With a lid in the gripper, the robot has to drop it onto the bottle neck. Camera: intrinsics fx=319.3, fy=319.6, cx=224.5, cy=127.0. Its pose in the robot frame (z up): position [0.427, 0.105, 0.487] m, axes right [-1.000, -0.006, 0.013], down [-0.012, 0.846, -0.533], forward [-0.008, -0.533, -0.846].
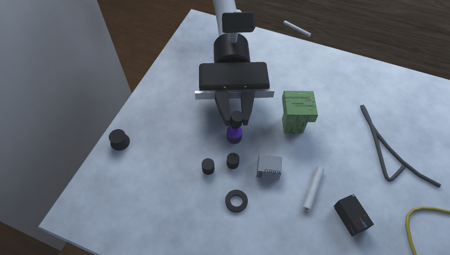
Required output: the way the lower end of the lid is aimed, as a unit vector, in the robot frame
[0.10, -0.01, -1.00]
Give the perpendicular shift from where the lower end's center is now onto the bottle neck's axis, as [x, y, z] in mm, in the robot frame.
[0.6, -2.1, 0.0]
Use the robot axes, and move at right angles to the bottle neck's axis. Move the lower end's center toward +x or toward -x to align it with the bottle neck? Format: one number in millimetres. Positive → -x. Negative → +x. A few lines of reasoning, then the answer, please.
Move to the right ≈ -0.7 mm, along [-1.00, 0.07, 0.00]
Move further from the camera ≈ 2.0 mm, along [-0.07, -1.00, 0.00]
x: -0.7 × -1.0 + 2.0 × -0.07 = 0.6 mm
=> -0.6
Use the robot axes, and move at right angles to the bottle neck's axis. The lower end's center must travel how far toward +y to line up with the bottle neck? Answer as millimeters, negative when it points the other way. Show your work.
Move to the right ≈ -0.7 mm, along [-1.00, 0.07, 0.00]
Move further from the camera ≈ 2.0 mm, along [-0.07, -1.00, 0.00]
y: -0.7 × 0.07 + 2.0 × -1.0 = -2.0 mm
=> -2.0
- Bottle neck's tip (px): (234, 126)
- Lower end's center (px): (235, 122)
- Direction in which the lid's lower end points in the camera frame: [-0.11, 0.52, 0.85]
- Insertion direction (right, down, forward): [-0.01, 0.53, 0.85]
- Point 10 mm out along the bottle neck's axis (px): (235, 123)
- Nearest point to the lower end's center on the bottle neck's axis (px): (235, 121)
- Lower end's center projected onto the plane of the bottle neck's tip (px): (235, 127)
